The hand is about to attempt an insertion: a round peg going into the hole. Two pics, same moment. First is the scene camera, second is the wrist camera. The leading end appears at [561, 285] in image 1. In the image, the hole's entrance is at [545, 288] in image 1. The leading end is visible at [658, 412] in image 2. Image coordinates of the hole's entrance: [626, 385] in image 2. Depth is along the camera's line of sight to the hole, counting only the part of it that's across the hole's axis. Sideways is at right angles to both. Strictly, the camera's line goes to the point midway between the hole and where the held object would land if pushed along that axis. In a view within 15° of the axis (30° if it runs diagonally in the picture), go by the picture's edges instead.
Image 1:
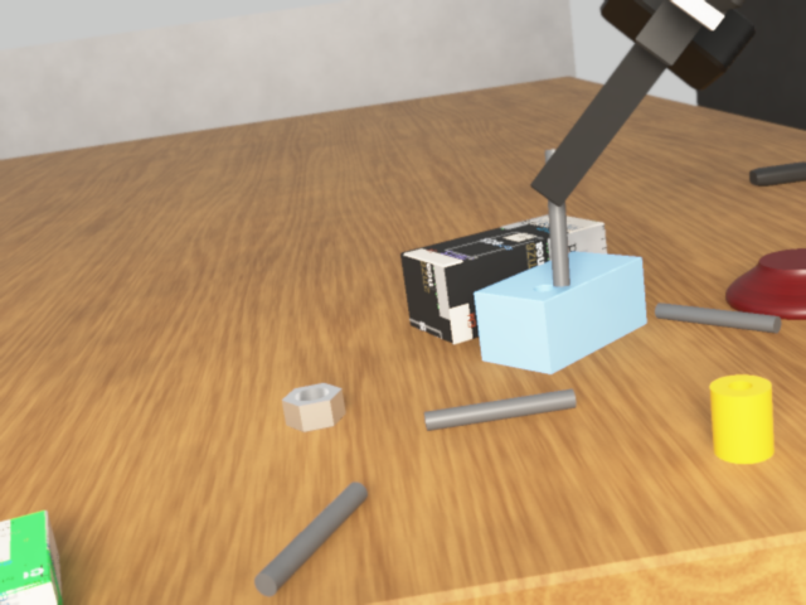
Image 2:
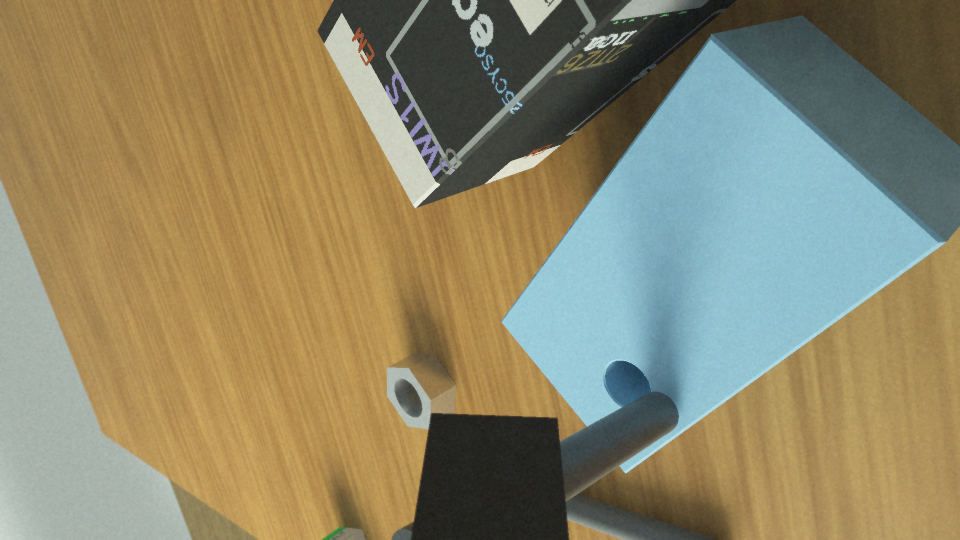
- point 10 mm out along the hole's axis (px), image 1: [542, 263]
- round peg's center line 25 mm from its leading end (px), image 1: [557, 220]
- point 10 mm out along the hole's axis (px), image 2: [590, 413]
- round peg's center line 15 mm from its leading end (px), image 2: [607, 443]
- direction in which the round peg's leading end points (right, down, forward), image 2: [0.67, -0.14, 0.73]
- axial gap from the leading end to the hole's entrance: 0.8 mm
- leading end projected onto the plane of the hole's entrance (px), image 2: [661, 410]
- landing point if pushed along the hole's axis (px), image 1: [561, 287]
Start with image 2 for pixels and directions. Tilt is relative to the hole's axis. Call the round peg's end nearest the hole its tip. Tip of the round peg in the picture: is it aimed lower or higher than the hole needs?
lower
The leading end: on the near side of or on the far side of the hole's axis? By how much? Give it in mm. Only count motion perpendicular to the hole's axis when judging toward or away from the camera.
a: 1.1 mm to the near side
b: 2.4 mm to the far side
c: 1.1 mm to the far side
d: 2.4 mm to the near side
d
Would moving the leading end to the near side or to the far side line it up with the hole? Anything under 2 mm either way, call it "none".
far side
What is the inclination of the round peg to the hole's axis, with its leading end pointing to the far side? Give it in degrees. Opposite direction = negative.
10.3
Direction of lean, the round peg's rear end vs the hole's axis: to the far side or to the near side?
near side
